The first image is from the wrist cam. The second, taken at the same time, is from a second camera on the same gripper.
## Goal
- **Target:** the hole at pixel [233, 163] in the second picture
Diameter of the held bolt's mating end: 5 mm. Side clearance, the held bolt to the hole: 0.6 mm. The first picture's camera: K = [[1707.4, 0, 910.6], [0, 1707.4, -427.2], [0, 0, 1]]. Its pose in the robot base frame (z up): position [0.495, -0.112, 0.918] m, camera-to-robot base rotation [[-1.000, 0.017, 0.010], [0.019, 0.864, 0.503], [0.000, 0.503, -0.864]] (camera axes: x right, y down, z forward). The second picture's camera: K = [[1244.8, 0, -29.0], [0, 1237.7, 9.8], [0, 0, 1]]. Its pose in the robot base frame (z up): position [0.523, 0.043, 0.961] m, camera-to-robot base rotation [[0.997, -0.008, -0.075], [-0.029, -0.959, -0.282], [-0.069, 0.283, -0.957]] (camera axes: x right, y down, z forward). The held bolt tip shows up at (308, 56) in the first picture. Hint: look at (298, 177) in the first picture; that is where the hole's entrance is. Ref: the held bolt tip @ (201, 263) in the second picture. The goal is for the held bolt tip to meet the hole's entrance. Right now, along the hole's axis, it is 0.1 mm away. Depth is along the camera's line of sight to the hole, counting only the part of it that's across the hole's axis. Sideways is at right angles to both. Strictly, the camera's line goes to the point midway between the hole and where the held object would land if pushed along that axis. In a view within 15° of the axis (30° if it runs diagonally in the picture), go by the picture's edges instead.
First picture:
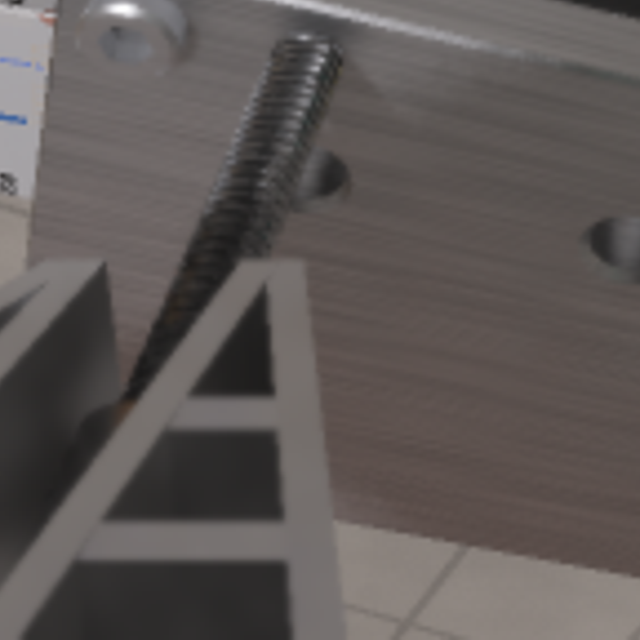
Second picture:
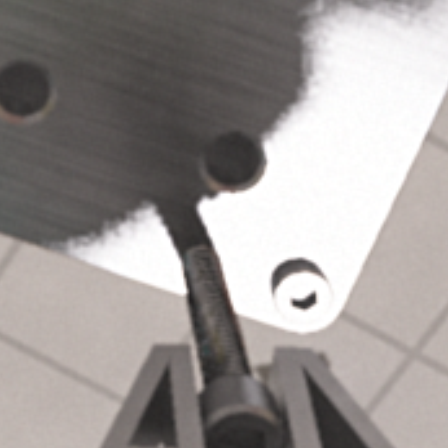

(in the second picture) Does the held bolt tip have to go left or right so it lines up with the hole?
right
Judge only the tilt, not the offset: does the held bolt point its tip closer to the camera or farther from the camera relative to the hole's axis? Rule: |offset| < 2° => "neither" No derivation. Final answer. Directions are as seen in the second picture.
neither
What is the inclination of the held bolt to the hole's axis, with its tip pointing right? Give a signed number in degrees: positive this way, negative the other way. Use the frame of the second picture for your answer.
0
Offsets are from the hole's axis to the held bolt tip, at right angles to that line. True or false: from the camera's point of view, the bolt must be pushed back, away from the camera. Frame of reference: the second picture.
False
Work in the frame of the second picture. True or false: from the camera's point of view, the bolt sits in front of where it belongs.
False
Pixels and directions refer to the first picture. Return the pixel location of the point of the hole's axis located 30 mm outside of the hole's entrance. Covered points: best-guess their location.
(136, 601)
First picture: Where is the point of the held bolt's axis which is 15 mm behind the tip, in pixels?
(234, 239)
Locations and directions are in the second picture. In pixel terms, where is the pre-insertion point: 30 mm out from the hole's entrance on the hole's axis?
(279, 301)
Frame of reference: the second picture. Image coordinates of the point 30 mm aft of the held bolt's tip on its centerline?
(237, 422)
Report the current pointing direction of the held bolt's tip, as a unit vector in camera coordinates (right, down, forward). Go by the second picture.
[0.07, -0.28, 0.96]
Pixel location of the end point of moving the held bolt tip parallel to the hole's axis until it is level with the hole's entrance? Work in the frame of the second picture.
(201, 263)
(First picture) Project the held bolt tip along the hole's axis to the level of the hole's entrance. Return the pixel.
(309, 54)
